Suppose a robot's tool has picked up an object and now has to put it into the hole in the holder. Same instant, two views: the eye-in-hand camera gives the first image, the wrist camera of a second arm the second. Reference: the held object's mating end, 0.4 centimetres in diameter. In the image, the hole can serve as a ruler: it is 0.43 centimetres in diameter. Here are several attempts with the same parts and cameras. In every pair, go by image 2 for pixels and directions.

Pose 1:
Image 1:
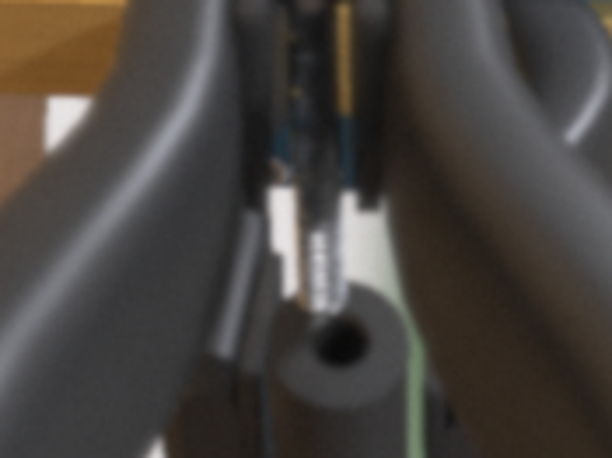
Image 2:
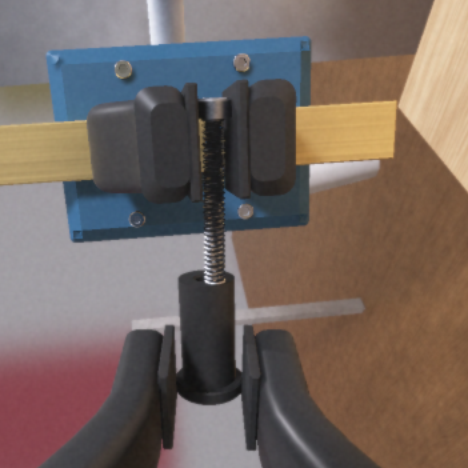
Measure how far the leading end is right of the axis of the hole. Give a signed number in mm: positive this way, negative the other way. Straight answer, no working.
1.7
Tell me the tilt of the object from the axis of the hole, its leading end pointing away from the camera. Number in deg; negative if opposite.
5
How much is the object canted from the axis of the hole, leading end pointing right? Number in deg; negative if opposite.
-1
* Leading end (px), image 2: (214, 281)
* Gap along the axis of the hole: 0.3 mm

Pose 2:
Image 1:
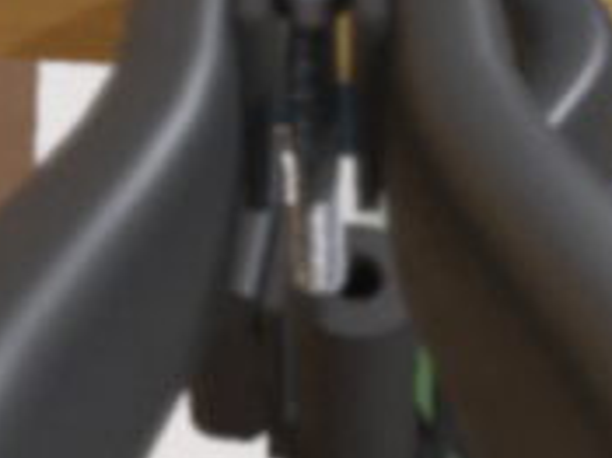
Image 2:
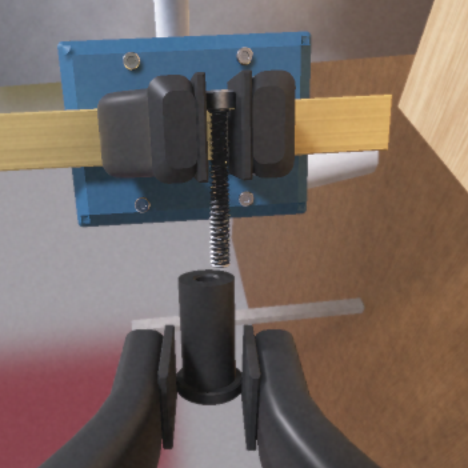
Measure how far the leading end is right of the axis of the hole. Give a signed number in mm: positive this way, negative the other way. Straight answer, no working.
2.8
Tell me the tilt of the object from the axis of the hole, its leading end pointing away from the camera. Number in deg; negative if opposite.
0
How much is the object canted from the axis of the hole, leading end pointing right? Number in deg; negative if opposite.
-1
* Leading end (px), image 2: (220, 265)
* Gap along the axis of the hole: 1.9 mm
